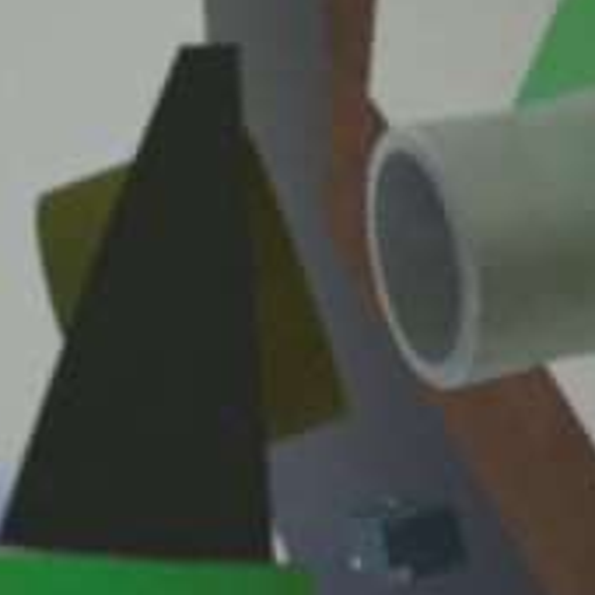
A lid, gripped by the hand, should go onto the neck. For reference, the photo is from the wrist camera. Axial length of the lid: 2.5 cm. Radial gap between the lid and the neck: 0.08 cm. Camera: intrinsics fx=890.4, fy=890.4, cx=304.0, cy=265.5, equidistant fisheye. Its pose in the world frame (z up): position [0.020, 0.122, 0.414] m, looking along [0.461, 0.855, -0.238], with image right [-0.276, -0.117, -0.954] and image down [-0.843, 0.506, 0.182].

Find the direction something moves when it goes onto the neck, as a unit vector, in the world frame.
[0.00, 0.00, -1.00]
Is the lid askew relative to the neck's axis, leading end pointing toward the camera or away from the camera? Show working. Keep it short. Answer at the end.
If it were straight, the lid would be seen about 77° from end-on
It's seen about 87° from end-on
Its tail end leans 87 - 77 = 10° away from the camera, so its leading end points toward the camera
Answer: Toward
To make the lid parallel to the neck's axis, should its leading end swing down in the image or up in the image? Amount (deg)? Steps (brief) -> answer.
Leading end at [294, 268]
10 mm back along its center line: [214, 297]
If it were straight, that would be at [211, 284]
The difference has a component of 13.2 px down in the image
At about 8.59 px/mm, that's 13.2 / 8.59 = 1.5 mm
Its tail end leans asin(1.5 / 10) = 9° that way, so its leading end points up in the image
Answer: 9 degrees down
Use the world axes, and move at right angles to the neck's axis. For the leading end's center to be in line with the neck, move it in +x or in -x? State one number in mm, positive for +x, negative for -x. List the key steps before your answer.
Move down in the image ≈ 1.5 mm, along [-0.88, 0.47, 0.00]
Move away from the camera ≈ -2.0 mm, along [0.47, 0.88, 0.00]
x: 1.5 × -0.88 + -2.0 × 0.47 = -2.3 mm
Answer: -2.3
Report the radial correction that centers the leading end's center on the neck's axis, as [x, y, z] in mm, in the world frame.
[-2.3, -1.1, 0.0]
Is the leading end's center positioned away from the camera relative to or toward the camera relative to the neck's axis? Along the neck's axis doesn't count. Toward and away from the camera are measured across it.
Away
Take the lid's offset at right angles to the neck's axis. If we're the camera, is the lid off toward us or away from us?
away from us
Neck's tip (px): [412, 258]
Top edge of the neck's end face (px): [388, 133]
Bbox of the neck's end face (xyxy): [367, 130, 470, 384]
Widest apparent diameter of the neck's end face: 258 px
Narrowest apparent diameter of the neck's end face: 92 px
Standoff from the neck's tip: 14.1 mm
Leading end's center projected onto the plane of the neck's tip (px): [404, 247]
